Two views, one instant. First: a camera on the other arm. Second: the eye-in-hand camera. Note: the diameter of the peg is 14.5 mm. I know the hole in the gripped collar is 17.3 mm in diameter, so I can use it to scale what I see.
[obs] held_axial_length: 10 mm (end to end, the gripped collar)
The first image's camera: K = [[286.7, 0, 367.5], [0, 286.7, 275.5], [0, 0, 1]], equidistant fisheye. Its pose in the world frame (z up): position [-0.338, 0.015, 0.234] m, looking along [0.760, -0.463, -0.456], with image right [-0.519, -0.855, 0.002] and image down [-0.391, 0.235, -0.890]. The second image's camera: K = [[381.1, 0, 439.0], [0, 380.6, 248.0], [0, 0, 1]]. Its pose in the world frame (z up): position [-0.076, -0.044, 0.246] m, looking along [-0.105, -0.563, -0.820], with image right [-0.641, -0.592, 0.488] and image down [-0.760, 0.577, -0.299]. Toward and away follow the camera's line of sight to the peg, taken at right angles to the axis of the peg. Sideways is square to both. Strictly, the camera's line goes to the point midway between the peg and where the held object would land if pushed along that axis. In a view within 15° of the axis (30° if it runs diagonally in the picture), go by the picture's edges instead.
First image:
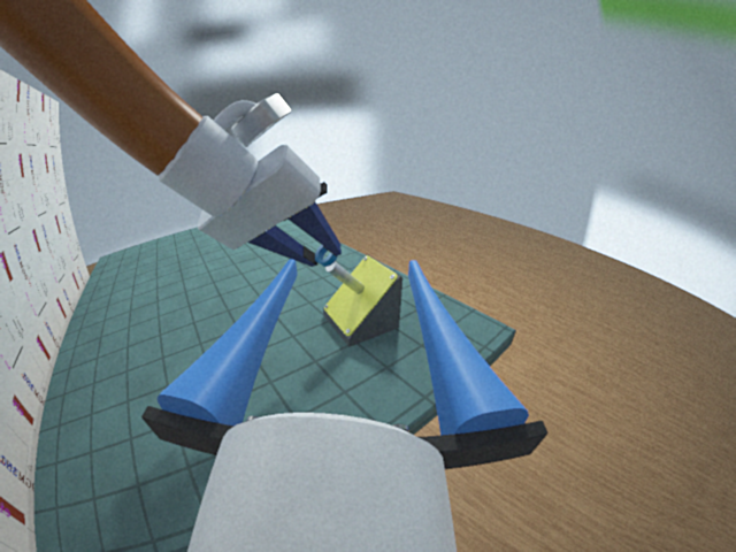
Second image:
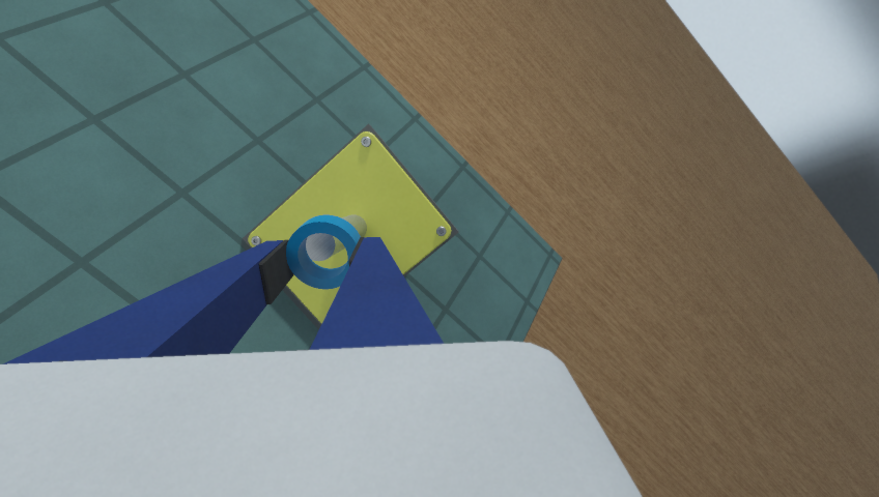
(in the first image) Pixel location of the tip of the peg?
(330, 265)
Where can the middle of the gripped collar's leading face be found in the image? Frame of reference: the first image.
(329, 256)
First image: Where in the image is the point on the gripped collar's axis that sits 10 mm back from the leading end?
(323, 252)
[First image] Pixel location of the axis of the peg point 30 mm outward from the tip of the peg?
(312, 251)
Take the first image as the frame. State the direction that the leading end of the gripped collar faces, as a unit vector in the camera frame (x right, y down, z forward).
[0.49, 0.39, 0.78]
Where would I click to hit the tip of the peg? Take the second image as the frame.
(317, 243)
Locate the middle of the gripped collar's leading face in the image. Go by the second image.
(329, 247)
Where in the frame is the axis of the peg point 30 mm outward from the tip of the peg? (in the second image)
(285, 258)
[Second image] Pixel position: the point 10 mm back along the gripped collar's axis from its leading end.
(322, 256)
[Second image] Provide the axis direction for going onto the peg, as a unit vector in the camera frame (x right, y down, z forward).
[0.04, -0.17, 0.98]
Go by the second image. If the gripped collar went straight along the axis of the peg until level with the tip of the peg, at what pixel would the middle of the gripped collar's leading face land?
(339, 242)
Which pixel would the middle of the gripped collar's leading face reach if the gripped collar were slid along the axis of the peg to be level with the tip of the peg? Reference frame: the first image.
(336, 262)
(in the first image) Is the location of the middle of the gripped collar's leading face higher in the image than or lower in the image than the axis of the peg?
higher
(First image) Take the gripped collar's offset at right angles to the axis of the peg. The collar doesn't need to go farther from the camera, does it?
Yes, it does.
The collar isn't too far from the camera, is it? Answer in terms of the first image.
No, it isn't.
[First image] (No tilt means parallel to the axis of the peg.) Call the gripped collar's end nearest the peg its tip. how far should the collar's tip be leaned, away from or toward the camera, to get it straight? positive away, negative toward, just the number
-10°
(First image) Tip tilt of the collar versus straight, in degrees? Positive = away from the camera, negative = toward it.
+10°
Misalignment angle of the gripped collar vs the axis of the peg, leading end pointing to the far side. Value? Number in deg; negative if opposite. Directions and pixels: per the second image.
1
